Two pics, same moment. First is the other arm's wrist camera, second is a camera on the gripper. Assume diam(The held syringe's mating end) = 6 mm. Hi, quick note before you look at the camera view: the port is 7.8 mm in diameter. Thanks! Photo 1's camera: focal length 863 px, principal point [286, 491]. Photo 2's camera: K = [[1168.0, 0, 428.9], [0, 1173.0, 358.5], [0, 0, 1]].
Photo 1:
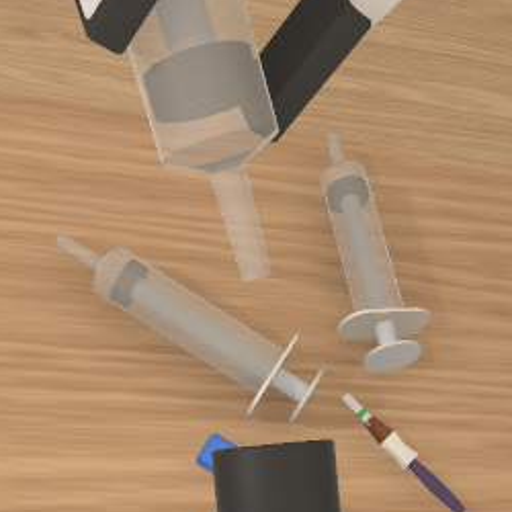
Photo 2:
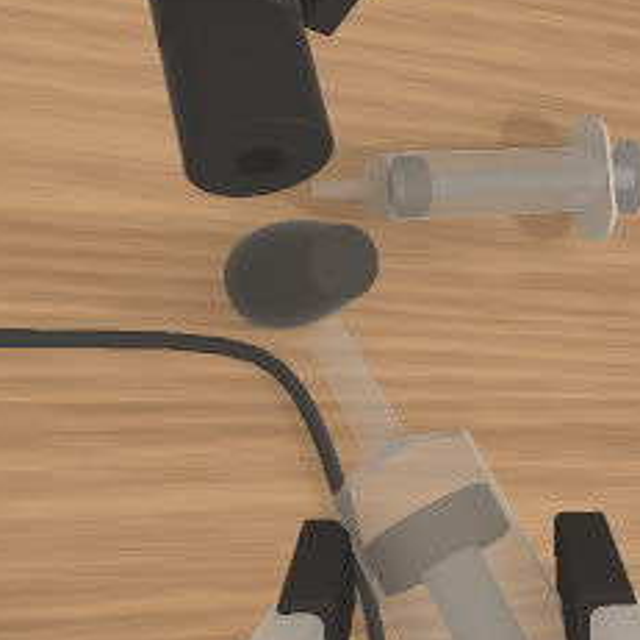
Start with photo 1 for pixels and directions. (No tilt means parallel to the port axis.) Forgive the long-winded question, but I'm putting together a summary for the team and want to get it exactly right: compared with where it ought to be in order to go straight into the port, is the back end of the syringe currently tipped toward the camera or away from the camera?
Toward
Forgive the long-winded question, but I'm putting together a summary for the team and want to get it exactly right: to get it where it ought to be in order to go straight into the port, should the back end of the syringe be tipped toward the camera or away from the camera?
Away
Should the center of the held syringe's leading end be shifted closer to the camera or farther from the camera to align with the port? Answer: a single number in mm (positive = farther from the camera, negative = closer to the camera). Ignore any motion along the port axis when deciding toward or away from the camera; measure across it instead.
4.9
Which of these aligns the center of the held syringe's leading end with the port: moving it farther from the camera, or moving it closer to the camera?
farther
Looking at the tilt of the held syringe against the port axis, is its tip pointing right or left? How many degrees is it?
right, 11°
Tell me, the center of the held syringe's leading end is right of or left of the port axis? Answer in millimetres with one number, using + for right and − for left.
0.2
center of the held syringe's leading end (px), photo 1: [257, 277]
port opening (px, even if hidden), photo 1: [272, 445]
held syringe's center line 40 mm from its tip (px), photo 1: [186, 25]
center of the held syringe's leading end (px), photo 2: [324, 328]
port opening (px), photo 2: [260, 161]
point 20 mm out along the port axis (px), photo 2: [290, 290]
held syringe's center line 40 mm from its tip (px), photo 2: [471, 603]
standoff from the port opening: 27.8 mm
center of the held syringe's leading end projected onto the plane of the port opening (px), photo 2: [280, 143]
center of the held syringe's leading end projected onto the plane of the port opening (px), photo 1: [273, 444]
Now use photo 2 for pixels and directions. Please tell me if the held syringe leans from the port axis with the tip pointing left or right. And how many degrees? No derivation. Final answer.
left, 14°
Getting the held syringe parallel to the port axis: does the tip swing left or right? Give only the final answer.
right
